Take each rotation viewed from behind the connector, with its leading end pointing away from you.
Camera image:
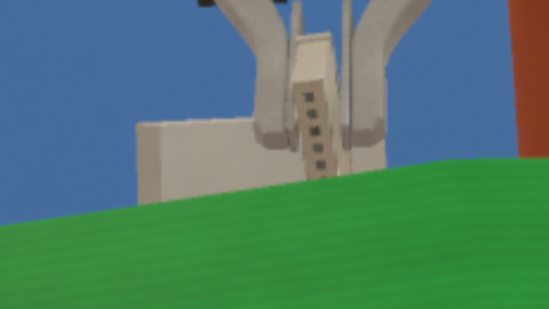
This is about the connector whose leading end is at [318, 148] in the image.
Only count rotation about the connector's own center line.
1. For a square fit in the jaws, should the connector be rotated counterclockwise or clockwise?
counterclockwise
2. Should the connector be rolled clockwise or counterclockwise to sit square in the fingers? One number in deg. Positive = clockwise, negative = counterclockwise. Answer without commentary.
-5.4
